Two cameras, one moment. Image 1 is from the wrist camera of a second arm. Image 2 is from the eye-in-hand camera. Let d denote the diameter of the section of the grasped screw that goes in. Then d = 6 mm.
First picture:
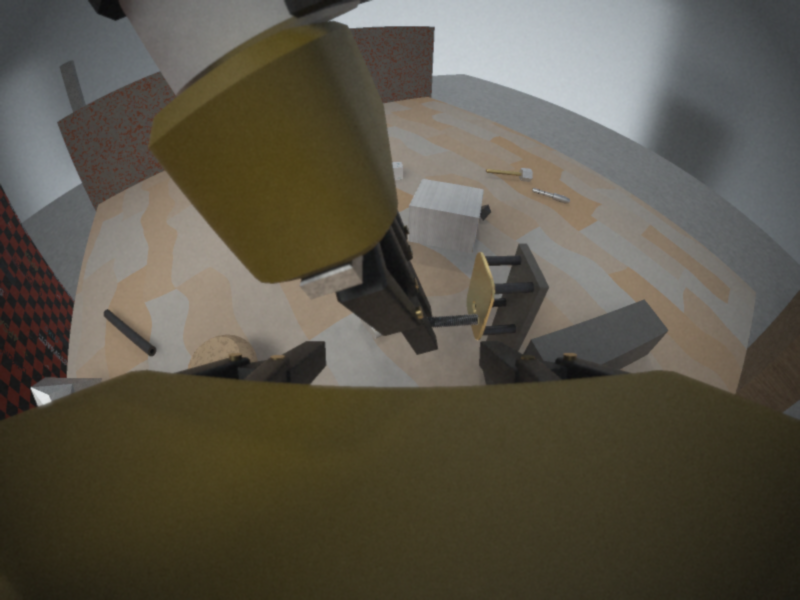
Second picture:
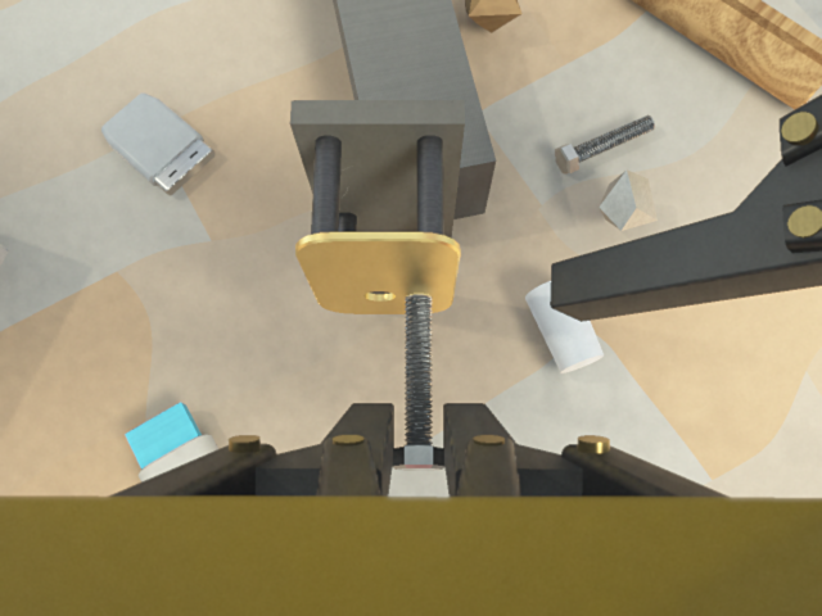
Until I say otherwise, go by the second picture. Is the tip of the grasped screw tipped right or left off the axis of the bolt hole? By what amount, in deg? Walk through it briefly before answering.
Tip at x=418, y=297
30 mm back along its center line: x=418, y=438
If it were straight, that would be at x=418, y=438
The difference has a component of 0.0 px left
At about 4.95 px/mm, that's 0.0 / 4.95 = 0.0 mm
Its tail end leans asin(0.0 / 30) = 0° that way
Answer: 0 deg

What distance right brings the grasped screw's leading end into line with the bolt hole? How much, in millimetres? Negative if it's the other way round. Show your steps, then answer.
Tip at x=418, y=297, bolt hole at x=379, y=296
Gap along the axis ≈ 0.1 mm
Pushed straight in, it lands at x=418, y=296
Its miss has a component of 38.8 px right
Scale that way ≈ 4.66 px/mm
Offset = 38.8 / 4.66 = 8.3 mm
Answer: -8.3
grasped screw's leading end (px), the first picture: x=477, y=319
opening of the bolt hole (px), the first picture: x=474, y=306
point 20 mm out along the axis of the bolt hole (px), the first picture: x=437, y=309
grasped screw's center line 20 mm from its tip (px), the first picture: x=439, y=321
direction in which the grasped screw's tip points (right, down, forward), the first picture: [1.00, -0.05, 0.06]
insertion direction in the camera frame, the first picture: [1.00, -0.05, 0.06]
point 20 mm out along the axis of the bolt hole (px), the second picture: x=378, y=388
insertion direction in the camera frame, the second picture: [0.00, -0.96, 0.29]
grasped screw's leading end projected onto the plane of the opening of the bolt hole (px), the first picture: x=477, y=319

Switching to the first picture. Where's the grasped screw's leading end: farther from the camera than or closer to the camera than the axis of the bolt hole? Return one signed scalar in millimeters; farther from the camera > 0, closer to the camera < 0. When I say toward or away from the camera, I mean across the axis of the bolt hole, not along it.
-5.0

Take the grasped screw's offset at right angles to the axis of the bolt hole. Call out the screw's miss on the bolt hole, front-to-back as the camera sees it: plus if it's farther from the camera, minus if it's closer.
-5.0 mm
